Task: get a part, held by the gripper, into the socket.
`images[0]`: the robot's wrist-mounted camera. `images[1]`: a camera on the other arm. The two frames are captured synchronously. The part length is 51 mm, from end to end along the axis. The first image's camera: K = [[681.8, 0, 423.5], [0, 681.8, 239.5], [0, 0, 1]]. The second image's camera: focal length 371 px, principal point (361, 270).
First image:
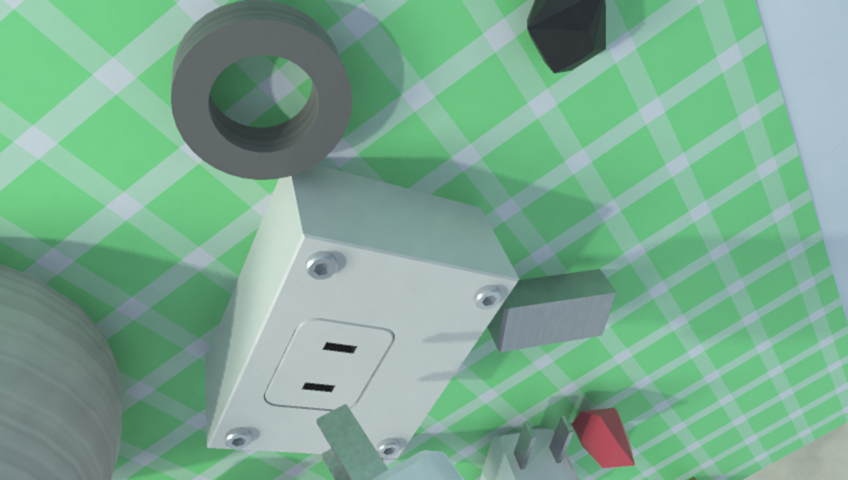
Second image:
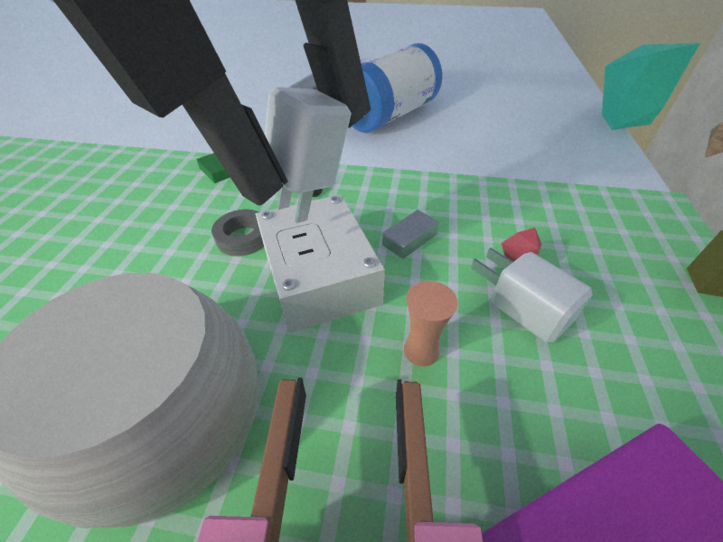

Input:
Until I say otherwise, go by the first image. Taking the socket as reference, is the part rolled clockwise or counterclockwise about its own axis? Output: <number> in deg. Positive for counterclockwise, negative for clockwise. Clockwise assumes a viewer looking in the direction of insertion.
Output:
27
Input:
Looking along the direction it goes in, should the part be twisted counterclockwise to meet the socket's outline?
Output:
No.
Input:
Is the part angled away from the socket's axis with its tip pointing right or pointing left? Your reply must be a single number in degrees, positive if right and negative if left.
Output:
-18
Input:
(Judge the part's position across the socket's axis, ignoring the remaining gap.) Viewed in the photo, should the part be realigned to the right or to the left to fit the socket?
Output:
Right
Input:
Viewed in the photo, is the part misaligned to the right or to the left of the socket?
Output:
Left
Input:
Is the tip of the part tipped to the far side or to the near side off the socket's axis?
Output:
near side
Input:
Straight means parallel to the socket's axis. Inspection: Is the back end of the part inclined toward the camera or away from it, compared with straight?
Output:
The back end is inclined 5° away from the camera.
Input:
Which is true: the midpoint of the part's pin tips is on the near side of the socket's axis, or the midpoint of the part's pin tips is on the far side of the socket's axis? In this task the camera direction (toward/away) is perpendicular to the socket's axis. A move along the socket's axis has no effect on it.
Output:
near side
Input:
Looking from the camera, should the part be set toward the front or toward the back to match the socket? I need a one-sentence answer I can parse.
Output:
It should be set toward the back.
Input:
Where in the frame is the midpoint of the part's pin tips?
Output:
(333, 430)
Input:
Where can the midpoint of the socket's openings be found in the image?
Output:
(329, 368)
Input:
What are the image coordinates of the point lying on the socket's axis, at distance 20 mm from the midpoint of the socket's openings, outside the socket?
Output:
(344, 446)
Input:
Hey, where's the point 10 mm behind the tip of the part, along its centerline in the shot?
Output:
(358, 471)
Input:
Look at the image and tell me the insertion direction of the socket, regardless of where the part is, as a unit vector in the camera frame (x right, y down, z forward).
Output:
[-0.25, -0.62, 0.74]
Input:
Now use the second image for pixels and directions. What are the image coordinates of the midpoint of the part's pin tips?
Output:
(291, 214)
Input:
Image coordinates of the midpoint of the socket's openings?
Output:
(302, 243)
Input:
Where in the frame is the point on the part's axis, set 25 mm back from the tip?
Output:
(300, 162)
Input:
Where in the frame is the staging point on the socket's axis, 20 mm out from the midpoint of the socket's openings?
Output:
(297, 210)
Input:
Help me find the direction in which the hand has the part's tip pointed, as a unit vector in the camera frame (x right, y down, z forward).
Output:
[-0.26, 0.78, 0.57]
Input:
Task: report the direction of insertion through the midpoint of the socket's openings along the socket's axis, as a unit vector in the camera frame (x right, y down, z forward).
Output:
[0.01, 0.69, 0.73]
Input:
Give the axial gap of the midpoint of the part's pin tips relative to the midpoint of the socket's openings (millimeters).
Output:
17.5 mm
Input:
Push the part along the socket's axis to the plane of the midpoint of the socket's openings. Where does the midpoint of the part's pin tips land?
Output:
(297, 243)
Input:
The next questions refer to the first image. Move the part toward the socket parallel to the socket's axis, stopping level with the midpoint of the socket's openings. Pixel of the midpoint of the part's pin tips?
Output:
(320, 362)
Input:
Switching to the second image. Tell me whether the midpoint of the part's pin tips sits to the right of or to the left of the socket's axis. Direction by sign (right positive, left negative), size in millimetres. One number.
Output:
-2.7
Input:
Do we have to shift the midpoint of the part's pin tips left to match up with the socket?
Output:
no
